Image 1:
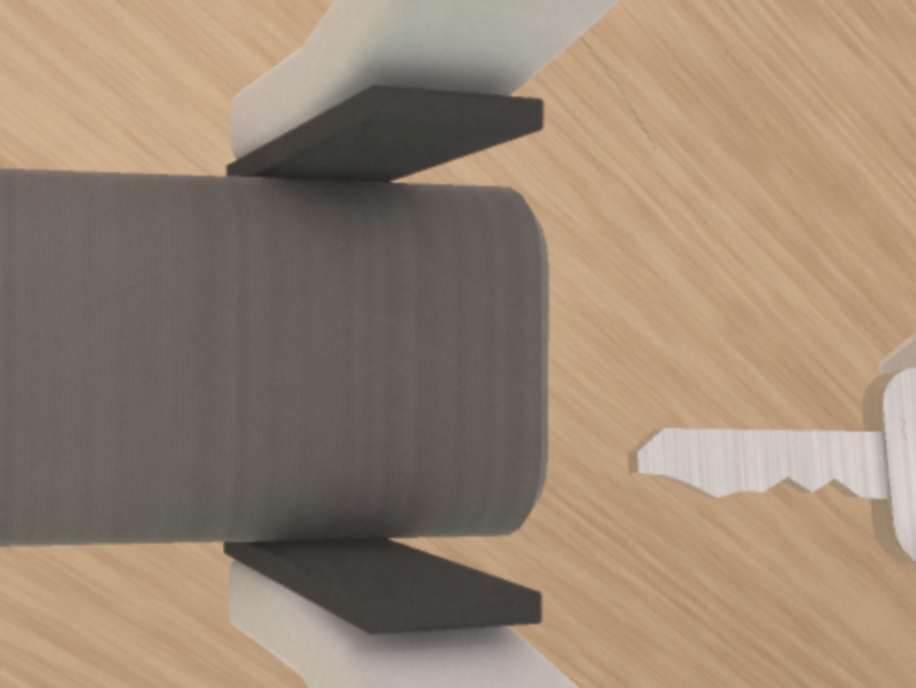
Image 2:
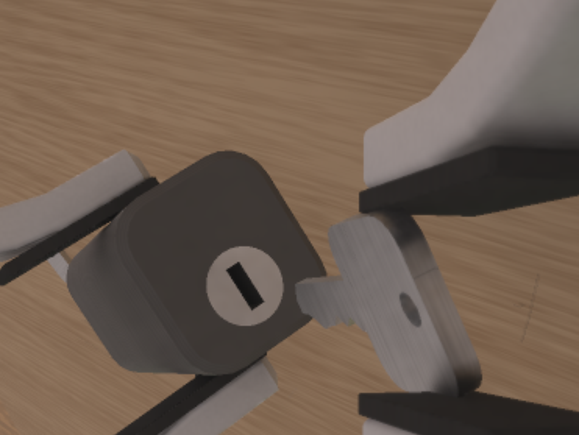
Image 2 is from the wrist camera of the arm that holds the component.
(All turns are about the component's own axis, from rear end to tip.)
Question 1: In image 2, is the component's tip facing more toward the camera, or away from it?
away
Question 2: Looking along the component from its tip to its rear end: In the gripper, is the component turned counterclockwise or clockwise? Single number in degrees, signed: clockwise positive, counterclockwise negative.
26
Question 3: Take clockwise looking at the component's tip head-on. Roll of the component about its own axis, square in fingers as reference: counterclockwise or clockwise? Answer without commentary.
clockwise
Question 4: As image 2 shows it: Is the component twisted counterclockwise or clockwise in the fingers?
counterclockwise
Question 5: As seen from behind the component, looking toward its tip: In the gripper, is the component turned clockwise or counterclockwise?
counterclockwise
